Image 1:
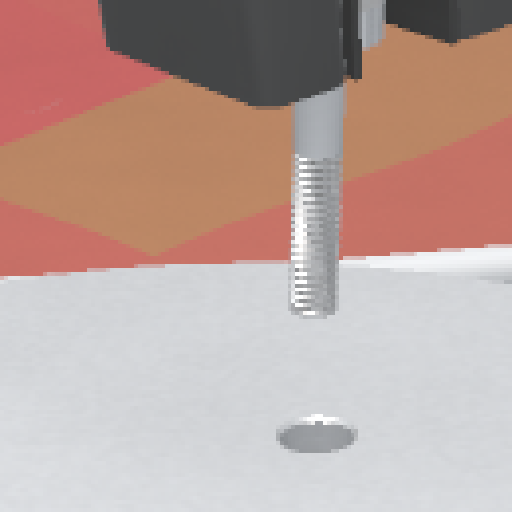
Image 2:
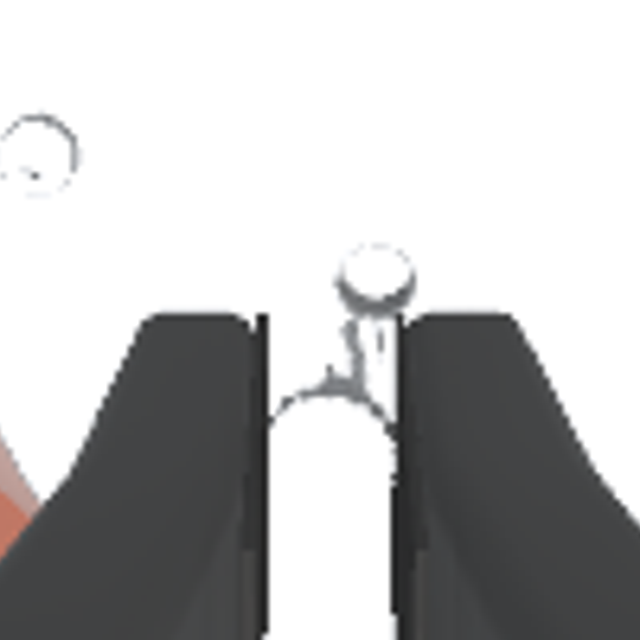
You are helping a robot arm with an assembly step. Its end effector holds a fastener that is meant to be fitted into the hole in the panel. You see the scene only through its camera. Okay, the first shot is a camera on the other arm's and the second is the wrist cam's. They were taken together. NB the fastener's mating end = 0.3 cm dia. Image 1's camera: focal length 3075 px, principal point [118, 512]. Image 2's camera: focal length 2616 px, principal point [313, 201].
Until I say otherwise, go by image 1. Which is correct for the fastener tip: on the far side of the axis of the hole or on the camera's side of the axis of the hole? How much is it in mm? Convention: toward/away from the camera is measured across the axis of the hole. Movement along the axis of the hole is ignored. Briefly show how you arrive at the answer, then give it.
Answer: Image 1: tip at [312, 309], hole at [316, 434]
Image 2: tip at [360, 339], hole at [375, 283]
Let g be the gap along the axis, d the offset away from image 1's camera, and s the offset to the right in image 1
s ≈ 0.0 mm
In image 1 it looks 7.6 mm out along the axis: 0.9 g + 0.44 d = 7.6
In image 2 it looks 3.3 mm out along the axis: 0.31 g + 0.76 d - 0.57 s = 3.3
Solving: g = 7.9 mm, d = 1.1 mm
=> far side, 1.1 mm
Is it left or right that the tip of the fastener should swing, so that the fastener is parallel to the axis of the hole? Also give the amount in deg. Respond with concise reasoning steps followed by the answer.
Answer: Tip at [312, 309]
10 mm back along its center line: [317, 150]
If it were straight, that would be at [308, 153]
The difference has a component of 9.5 px right
At about 17.03 px/mm, that's 9.5 / 17.03 = 0.6 mm
Its rear end leans asin(0.6 / 10) = 3° that way, so its tip points left
=> right, 3°
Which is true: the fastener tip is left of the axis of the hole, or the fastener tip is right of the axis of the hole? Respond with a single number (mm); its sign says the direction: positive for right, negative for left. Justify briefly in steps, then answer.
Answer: Tip at [312, 309], hole at [316, 434]
Gap along the axis ≈ 7.8 mm
Pushed straight in, it lands at [316, 425]
Its miss has a component of 0.3 px left
Scale that way ≈ 16.35 px/mm
Offset = 0.3 / 16.35 = 0.0 mm
=> 0.0
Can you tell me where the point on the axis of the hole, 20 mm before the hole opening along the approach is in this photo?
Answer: [307, 126]
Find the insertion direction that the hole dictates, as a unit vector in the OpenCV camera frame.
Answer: [0.06, 0.88, 0.46]
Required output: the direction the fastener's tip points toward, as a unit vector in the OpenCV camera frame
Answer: [0.00, 0.90, 0.43]
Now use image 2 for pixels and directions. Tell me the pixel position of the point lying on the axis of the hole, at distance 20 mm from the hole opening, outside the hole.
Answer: [370, 396]
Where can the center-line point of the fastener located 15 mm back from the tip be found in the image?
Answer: [335, 431]
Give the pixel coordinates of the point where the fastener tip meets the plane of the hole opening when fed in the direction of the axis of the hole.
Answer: [363, 298]
